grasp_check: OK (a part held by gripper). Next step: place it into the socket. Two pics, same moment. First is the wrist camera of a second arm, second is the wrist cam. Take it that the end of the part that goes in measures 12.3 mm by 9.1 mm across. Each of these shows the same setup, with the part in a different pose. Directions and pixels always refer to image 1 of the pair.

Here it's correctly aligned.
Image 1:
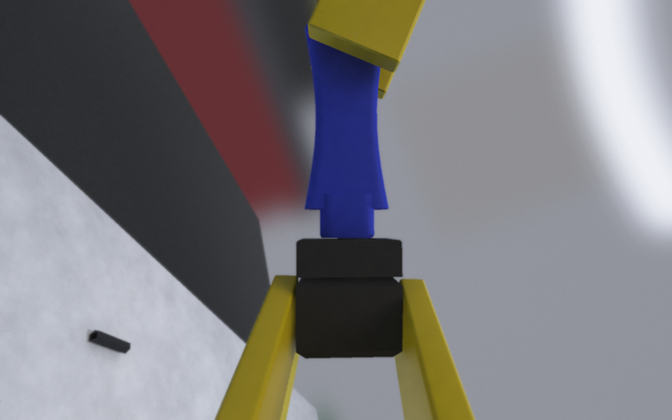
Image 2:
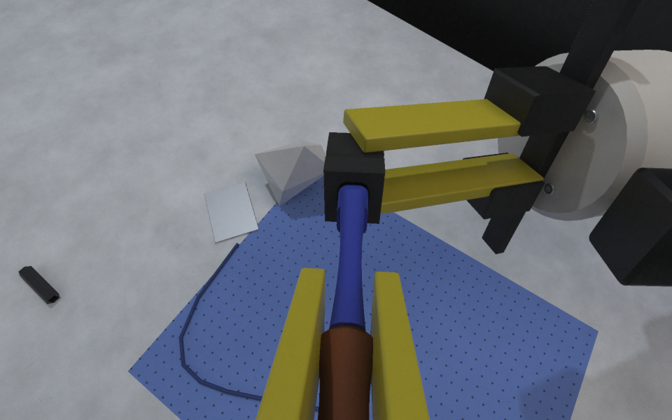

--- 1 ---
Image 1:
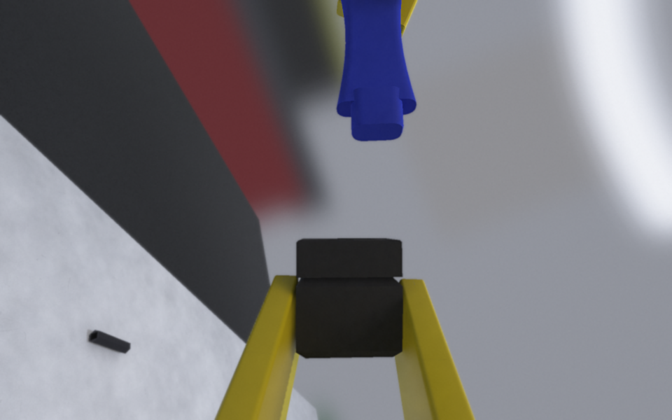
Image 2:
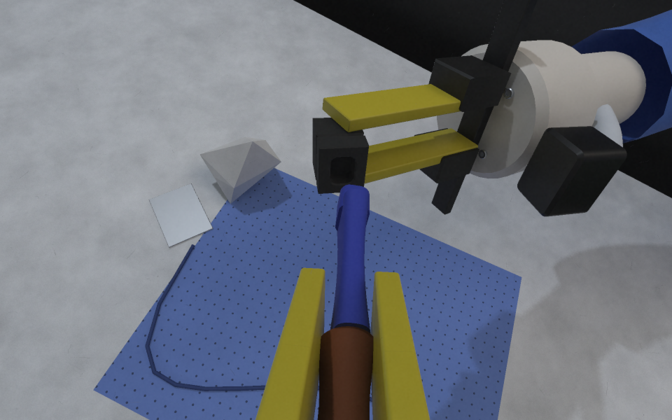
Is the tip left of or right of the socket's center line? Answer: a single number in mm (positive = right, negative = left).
7
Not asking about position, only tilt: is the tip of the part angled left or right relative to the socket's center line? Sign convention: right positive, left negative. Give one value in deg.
1
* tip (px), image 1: (377, 132)
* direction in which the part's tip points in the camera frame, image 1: [0.01, 0.96, -0.28]

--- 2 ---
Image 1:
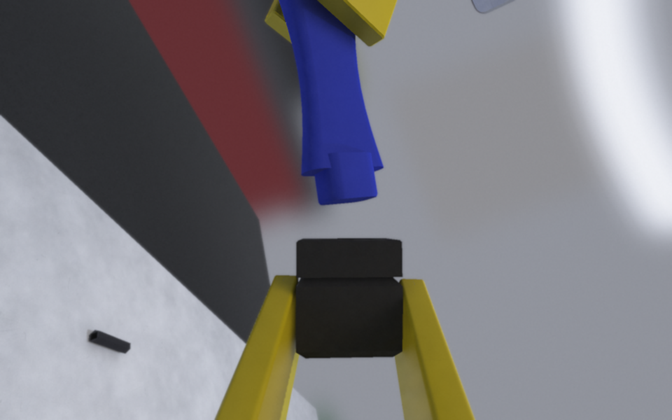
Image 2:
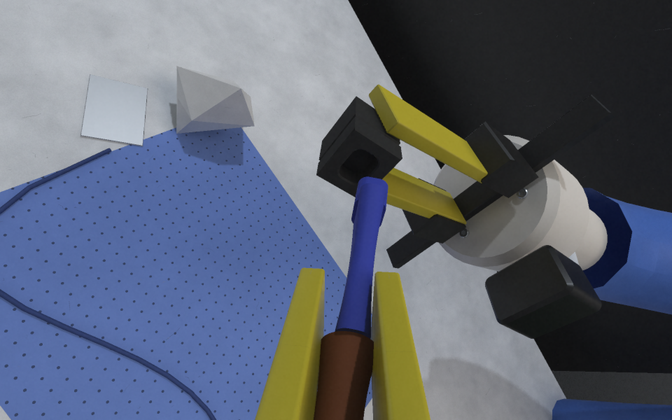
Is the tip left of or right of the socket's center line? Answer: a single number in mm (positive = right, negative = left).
0
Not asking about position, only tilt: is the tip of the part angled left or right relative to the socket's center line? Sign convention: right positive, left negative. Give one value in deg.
8
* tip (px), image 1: (348, 200)
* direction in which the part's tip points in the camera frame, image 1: [0.15, 0.98, -0.09]
